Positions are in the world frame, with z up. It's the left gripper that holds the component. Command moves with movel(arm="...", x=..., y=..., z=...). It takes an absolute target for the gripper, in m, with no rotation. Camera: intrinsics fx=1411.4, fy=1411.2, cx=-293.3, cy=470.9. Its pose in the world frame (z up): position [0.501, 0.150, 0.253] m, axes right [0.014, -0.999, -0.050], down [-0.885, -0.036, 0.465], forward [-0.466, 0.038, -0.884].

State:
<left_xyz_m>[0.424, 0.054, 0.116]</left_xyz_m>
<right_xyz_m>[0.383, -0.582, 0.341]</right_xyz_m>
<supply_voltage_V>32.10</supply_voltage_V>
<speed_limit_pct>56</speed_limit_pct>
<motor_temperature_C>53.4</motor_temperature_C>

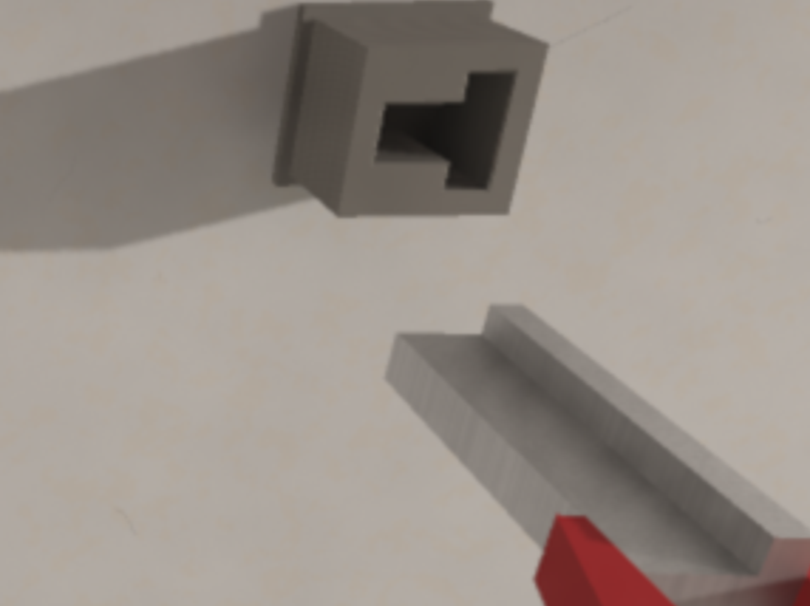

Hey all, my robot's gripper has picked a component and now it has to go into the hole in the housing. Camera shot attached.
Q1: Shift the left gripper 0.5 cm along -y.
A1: movel(arm="left", x=0.424, y=0.049, z=0.116)
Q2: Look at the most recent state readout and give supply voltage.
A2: 32.10 V
